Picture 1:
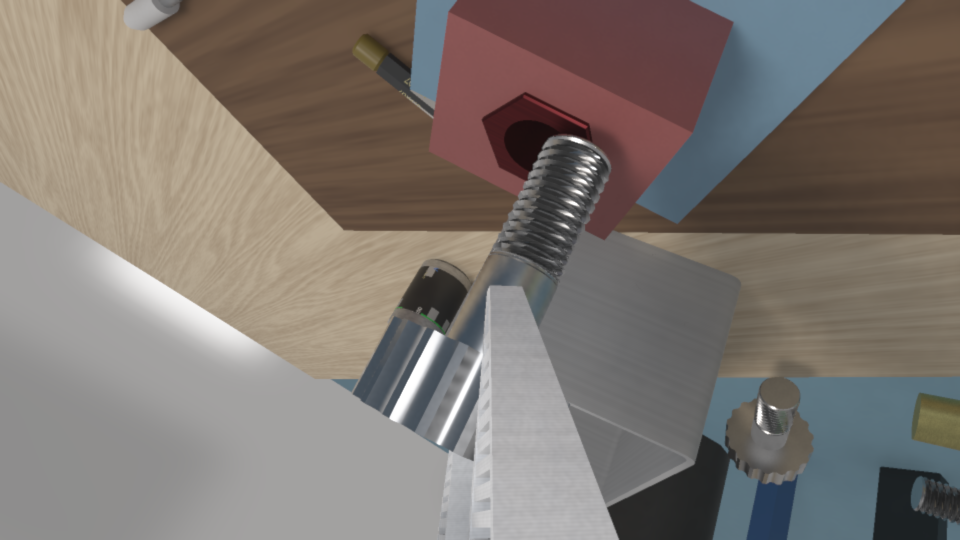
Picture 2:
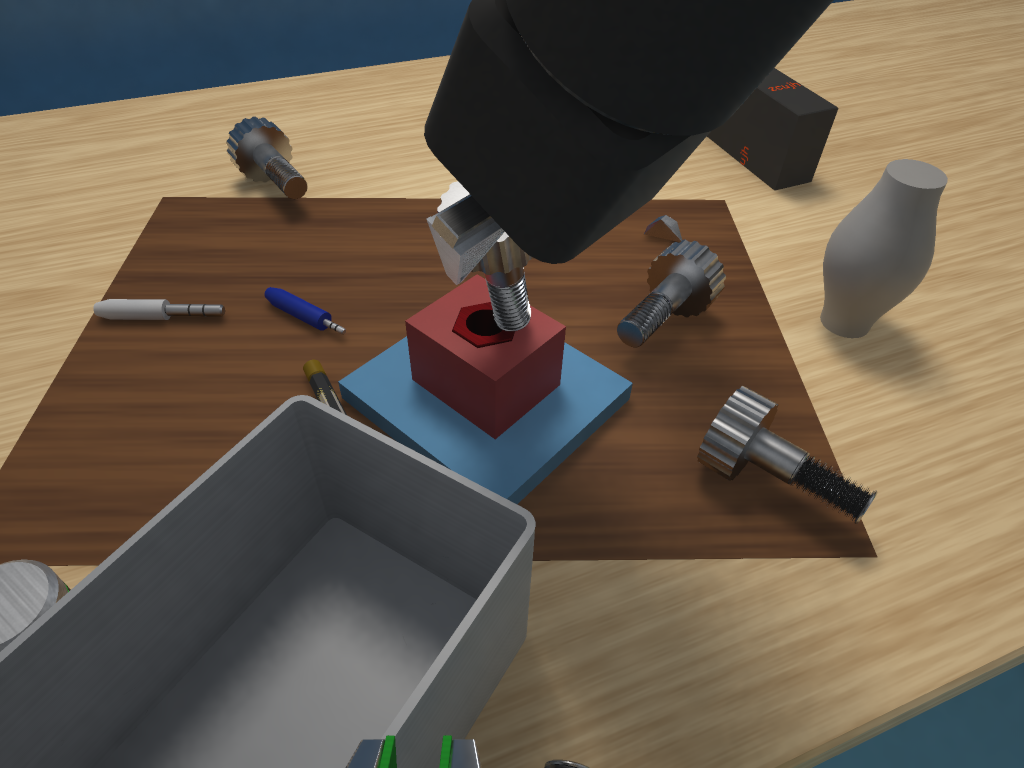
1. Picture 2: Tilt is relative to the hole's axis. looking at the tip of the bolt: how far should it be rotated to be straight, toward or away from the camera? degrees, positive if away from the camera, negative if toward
-11°

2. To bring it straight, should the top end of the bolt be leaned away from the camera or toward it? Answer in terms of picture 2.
Lean it 11 degrees away from the camera.

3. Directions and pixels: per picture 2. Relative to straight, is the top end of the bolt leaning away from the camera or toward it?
It leans 11 degrees toward the camera.

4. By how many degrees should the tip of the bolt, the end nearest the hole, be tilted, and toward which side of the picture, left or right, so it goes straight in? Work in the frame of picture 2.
8° to the left

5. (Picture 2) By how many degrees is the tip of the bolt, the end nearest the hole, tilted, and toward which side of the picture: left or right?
8° to the right

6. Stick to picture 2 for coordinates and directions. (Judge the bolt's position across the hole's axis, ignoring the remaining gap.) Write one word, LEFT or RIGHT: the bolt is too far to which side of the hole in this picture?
RIGHT
